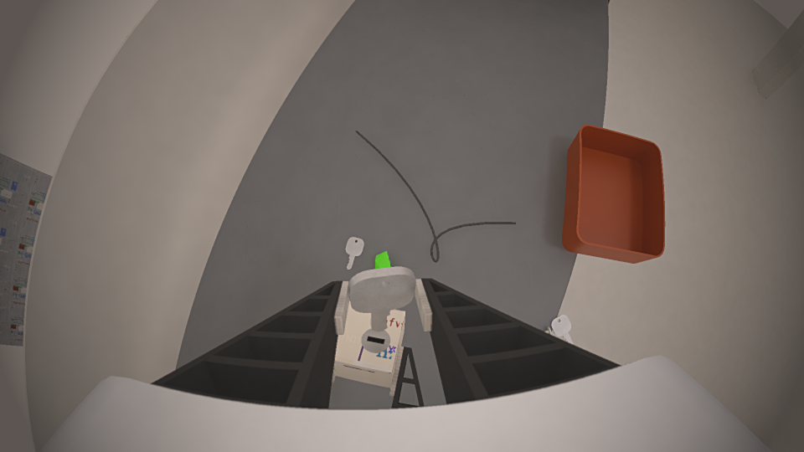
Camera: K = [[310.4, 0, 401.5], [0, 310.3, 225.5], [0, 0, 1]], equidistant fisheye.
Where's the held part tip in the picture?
(379, 329)
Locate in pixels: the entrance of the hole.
(375, 340)
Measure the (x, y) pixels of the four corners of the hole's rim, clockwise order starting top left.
(367, 336), (385, 339), (383, 344), (366, 340)
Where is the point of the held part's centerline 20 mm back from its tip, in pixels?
(381, 308)
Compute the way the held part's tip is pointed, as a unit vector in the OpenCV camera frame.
[-0.09, 0.71, 0.70]
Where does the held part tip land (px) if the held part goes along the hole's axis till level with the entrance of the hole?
(380, 336)
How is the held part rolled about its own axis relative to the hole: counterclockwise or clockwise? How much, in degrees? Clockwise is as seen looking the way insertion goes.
24° counterclockwise
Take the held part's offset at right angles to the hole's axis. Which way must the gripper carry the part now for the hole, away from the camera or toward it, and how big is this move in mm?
Toward the camera, 1.7 mm.
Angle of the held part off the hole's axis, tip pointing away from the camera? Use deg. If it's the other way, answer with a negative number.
4
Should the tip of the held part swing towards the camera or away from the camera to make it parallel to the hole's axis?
towards
